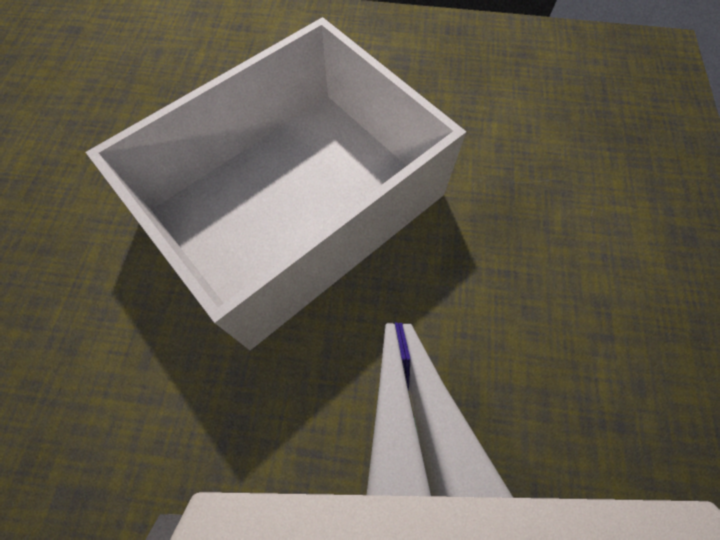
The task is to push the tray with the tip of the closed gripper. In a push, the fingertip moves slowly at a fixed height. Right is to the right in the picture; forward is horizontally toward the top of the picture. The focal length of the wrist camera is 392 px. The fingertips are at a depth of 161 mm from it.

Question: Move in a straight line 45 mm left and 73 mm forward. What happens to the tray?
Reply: It slides along with almost no turn.

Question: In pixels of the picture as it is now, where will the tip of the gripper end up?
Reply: (298, 188)

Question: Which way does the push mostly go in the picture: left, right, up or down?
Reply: up

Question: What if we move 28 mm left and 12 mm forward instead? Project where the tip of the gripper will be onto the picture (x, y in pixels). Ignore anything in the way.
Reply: (330, 309)

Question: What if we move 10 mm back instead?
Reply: (398, 359)
